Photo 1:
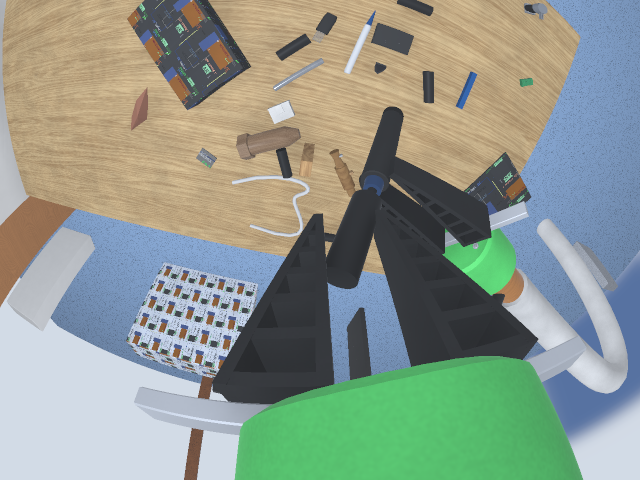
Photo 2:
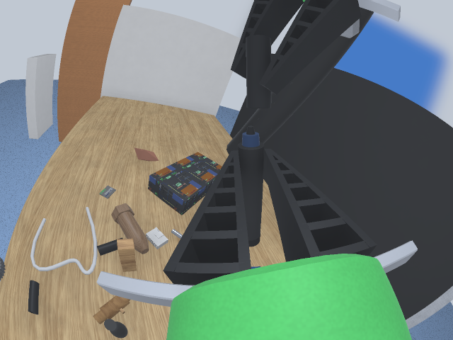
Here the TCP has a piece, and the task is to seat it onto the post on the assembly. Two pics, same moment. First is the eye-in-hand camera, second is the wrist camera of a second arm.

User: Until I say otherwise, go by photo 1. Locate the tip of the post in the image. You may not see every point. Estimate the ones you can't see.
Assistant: (370,196)
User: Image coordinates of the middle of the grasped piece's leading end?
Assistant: (366,201)
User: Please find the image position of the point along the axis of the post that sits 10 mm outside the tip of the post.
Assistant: (366,209)
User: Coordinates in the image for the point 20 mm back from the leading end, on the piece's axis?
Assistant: (356,229)
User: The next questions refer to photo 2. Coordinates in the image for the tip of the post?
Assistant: (250,126)
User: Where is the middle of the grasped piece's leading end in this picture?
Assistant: (258,107)
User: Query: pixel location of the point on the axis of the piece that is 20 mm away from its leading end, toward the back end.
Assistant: (258,78)
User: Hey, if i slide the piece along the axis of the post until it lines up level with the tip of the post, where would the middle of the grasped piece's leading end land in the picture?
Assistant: (259,124)
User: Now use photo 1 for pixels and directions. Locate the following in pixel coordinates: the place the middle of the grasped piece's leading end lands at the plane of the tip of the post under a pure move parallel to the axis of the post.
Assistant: (371,186)
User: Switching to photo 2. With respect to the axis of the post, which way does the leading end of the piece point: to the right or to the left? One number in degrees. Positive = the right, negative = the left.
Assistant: -1
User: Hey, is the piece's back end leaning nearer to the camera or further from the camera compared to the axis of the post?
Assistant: Further
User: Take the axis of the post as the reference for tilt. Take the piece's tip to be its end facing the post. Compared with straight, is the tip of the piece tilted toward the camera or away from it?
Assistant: The tip is tilted 3° toward the camera.
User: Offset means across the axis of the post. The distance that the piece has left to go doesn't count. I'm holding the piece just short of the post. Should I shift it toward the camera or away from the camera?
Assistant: I should shift it toward the camera.
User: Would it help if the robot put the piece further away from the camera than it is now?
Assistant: No
